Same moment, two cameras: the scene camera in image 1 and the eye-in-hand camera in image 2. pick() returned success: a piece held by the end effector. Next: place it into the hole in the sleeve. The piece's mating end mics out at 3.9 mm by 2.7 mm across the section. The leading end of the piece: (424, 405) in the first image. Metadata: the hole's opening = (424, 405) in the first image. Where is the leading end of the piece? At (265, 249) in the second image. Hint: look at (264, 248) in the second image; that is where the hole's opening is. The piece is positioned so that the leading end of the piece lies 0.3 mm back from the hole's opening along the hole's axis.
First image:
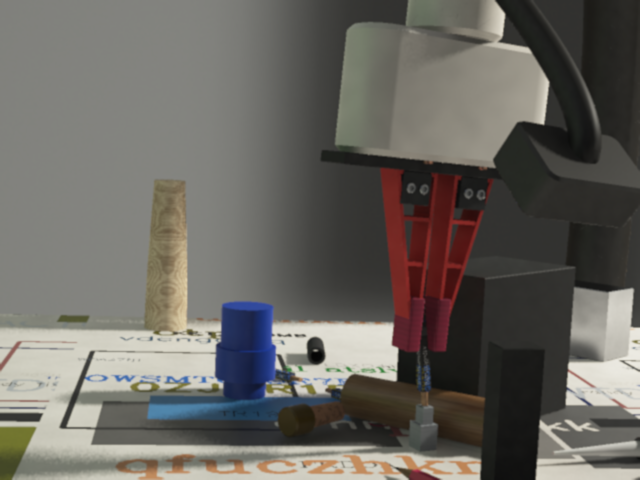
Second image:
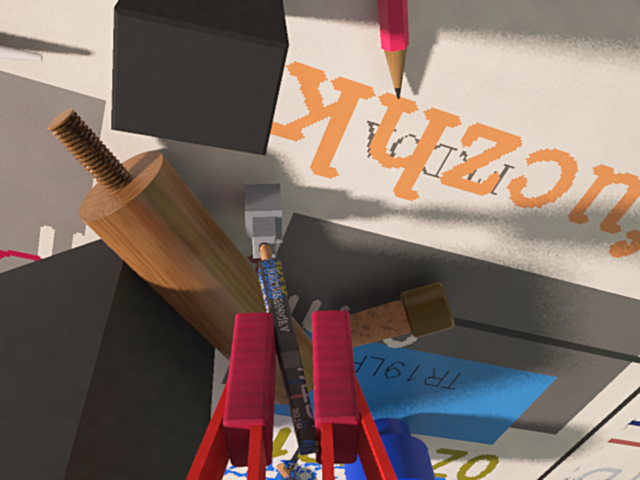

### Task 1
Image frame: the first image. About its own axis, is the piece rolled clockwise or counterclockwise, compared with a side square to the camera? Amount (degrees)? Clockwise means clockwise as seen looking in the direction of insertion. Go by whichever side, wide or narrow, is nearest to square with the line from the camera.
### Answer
Hard to tell from this view: somewhere between 3° counterclockwise and 67° counterclockwise. A closer look or another angle would help.
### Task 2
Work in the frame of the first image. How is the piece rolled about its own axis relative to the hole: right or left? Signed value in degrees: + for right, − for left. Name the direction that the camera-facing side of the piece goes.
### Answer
-1
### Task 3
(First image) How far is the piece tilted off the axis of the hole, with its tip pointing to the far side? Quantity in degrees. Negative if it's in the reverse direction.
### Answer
4
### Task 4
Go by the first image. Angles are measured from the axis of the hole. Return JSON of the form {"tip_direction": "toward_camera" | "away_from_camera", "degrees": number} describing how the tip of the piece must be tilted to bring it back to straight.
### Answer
{"tip_direction": "toward_camera", "degrees": 4}
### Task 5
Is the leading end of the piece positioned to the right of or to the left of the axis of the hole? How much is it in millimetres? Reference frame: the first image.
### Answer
0.1 mm left
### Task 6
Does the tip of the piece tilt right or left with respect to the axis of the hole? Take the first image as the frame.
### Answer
right
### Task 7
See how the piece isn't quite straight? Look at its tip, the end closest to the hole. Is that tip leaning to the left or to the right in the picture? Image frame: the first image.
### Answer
Right
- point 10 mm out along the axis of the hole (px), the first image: (425, 387)
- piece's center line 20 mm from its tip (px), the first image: (423, 368)
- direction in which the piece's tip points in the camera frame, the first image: [0.06, 0.98, 0.16]
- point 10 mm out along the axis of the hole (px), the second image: (265, 272)
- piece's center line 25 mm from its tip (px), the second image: (279, 314)
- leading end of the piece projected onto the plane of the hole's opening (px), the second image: (265, 248)
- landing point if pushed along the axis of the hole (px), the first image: (424, 405)
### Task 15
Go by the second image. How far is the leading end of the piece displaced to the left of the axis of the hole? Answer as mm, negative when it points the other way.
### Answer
-0.1
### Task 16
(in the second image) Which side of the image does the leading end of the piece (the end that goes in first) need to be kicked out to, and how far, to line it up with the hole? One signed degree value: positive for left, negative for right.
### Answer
-7°
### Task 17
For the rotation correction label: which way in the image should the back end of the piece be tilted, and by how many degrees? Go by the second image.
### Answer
Left, 7°
